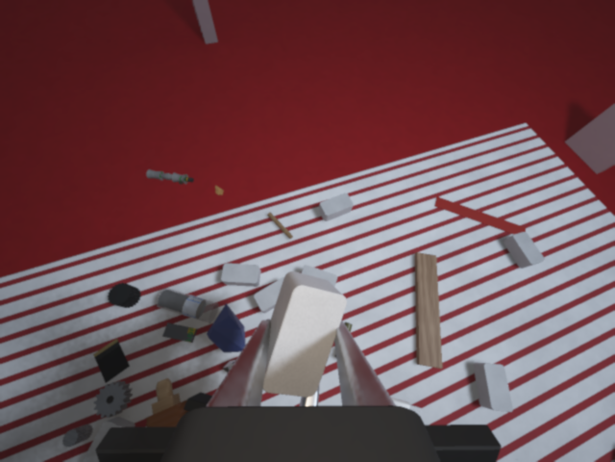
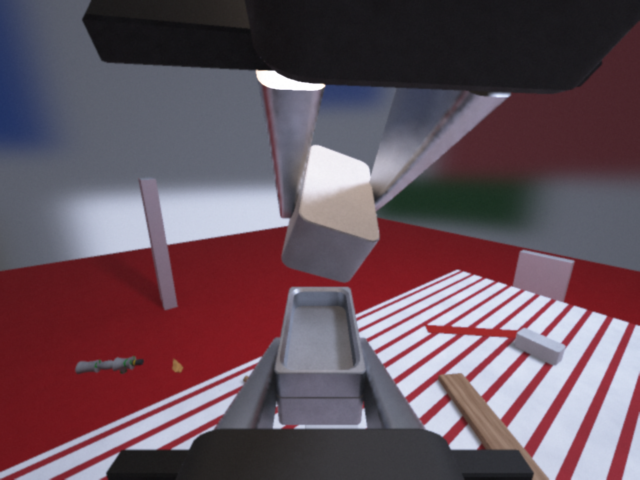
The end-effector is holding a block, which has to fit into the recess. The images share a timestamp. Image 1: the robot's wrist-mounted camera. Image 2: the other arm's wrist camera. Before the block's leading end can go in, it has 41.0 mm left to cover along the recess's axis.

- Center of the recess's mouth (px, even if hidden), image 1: (294, 326)
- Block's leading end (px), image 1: (295, 320)
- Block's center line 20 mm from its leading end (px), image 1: (305, 342)
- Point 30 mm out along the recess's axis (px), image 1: (293, 328)
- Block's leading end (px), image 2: (320, 228)
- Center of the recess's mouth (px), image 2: (319, 320)
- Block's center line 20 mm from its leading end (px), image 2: (340, 187)
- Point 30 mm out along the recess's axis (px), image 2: (319, 258)
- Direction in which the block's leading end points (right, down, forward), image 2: [-0.34, 0.67, 0.66]
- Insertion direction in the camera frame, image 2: [0.00, 0.92, 0.38]
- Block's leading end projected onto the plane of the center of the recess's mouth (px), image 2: (320, 314)
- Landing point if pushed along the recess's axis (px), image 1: (297, 320)
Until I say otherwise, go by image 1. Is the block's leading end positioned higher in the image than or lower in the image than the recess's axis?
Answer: Higher
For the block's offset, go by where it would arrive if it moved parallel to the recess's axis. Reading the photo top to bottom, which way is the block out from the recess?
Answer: Toward the top
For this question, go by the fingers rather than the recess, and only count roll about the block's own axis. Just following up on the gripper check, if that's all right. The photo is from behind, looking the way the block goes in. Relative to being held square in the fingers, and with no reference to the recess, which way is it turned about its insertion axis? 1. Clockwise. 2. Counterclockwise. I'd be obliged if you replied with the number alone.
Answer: 1
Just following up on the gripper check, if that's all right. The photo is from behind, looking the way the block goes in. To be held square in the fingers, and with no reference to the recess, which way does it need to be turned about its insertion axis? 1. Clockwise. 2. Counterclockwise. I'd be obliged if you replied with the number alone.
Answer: 2
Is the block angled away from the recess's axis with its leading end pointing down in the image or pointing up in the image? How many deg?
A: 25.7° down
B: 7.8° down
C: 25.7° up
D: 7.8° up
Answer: C
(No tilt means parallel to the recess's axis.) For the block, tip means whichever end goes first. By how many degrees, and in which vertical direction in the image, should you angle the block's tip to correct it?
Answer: 25.7° down
